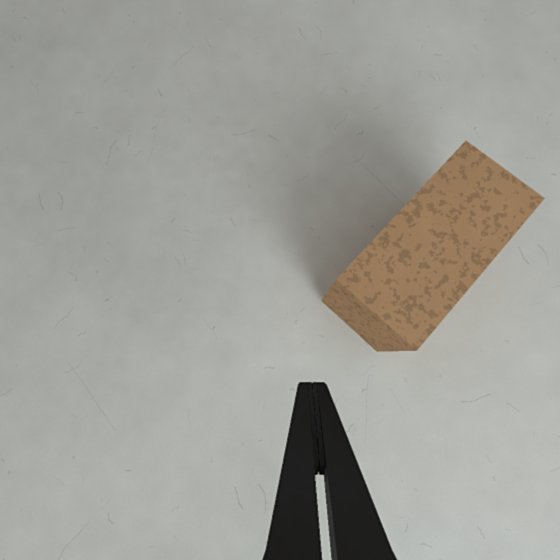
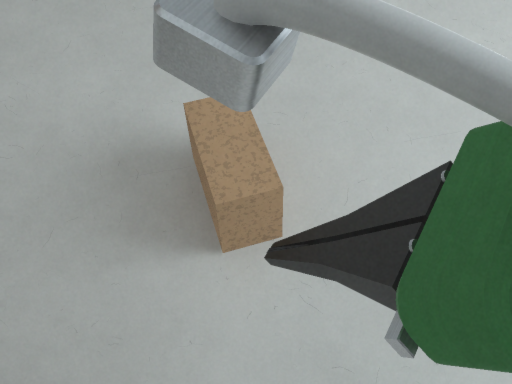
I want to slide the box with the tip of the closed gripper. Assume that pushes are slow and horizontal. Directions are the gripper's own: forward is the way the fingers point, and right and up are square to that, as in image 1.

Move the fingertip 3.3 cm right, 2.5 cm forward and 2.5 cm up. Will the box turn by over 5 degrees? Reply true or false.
false

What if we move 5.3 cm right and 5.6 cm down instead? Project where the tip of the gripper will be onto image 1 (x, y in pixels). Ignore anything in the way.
[420, 467]

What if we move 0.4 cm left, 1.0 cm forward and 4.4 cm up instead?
[302, 270]

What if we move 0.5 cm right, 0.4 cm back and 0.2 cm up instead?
[325, 390]

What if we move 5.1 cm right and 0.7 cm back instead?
[457, 403]

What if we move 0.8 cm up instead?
[312, 371]

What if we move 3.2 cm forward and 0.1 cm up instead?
[306, 328]

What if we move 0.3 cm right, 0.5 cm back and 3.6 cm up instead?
[330, 321]
